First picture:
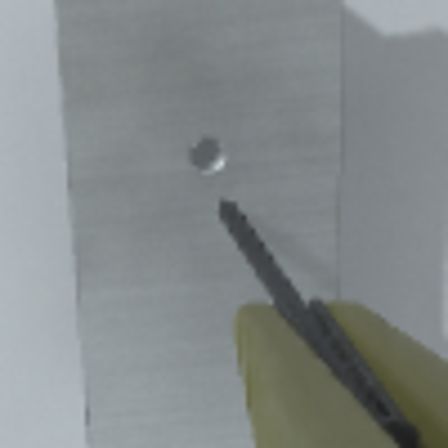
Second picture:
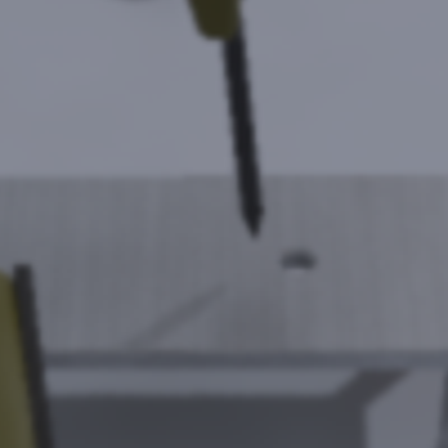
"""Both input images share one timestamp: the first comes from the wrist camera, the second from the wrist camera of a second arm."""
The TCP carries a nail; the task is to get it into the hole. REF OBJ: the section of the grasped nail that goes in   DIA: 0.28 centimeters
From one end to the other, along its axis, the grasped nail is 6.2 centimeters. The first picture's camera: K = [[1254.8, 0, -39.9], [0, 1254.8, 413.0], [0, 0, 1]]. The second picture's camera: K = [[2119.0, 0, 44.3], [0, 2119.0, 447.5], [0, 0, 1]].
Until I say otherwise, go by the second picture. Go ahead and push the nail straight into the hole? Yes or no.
No. Tilt the nail's tail end 6° right and 4° farther from the camera, pivoting on its tip. Move the nail 5 mm right and 1 mm farther from the camera. Then guide it straight in.
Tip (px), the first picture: [221, 200]
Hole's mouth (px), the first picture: [207, 155]
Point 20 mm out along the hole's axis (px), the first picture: [235, 193]
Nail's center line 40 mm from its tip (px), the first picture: [312, 337]
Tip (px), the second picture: [255, 239]
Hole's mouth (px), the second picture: [296, 260]
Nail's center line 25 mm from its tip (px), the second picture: [236, 72]
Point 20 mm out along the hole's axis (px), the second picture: [302, 123]
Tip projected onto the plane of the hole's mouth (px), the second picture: [254, 265]
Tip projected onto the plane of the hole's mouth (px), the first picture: [216, 192]

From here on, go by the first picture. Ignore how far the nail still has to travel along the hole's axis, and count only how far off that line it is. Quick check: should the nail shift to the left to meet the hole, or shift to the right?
It should shift to the left.

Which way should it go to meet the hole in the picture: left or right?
Left
